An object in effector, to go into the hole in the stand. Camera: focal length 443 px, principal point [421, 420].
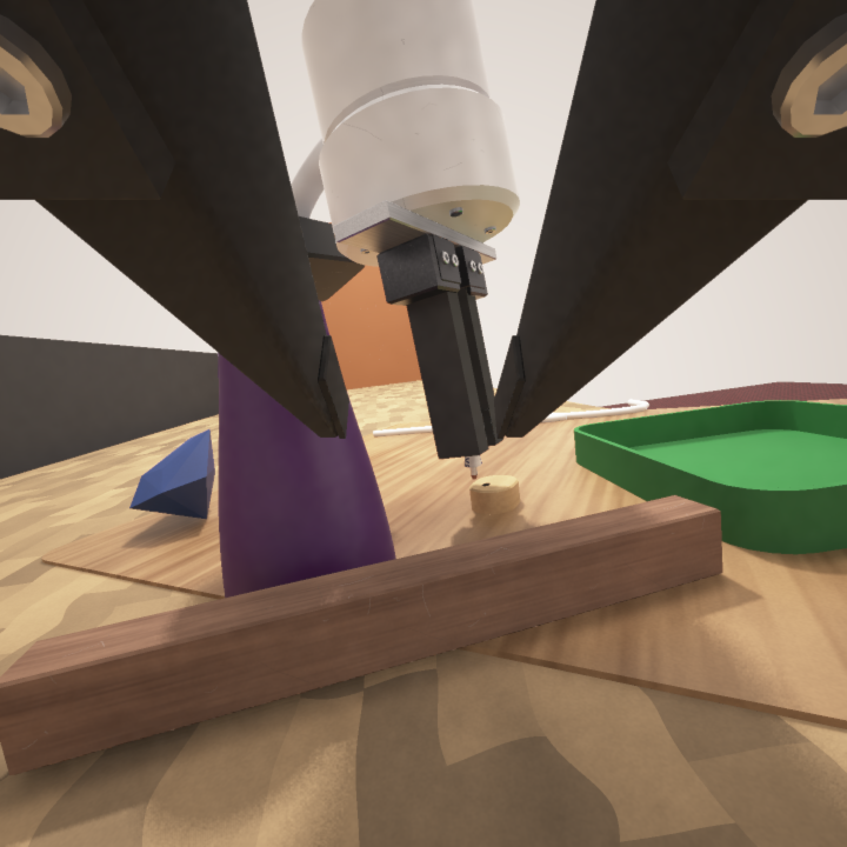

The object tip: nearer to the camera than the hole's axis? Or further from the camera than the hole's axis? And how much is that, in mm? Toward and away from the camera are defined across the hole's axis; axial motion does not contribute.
3.9 mm nearer
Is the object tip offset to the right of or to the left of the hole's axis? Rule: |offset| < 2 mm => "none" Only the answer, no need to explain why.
Left
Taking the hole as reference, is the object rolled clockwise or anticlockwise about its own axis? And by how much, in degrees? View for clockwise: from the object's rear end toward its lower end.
Hard to tell from this view: probably between 28° clockwise and 32° anticlockwise. A closer look or another angle would help.
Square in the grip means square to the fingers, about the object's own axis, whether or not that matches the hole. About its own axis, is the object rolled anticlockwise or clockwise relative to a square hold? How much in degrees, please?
Hard to tell from this view: somewhere between 30° clockwise and 30° anticlockwise. A closer look or another angle would help.
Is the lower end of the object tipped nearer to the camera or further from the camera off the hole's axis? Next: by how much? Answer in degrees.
Unclear from this view: probably between 9° nearer and 23° further. I'd look again from closer, or from another side.
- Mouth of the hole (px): [486, 484]
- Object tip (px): [474, 478]
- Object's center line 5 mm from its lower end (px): [473, 467]
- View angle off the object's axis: 72°
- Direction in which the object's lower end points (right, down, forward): [0.11, 0.98, 0.16]
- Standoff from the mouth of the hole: 4.2 mm
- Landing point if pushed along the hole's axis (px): [475, 488]
